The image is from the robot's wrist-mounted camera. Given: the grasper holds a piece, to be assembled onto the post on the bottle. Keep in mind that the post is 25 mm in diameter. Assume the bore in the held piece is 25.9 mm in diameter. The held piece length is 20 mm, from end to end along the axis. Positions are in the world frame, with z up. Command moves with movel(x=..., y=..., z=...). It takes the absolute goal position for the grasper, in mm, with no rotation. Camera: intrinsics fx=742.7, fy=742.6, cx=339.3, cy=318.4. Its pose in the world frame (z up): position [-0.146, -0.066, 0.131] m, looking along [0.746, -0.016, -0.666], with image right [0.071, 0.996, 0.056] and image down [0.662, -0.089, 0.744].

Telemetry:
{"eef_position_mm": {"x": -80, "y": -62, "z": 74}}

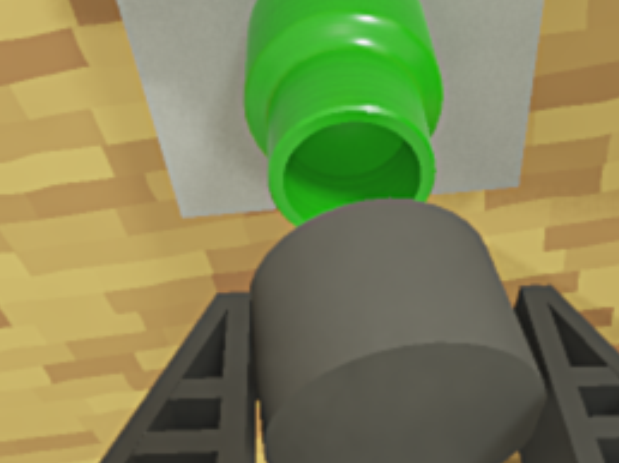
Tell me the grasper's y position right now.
-62 mm
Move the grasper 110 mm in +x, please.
movel(x=30, y=-62, z=74)
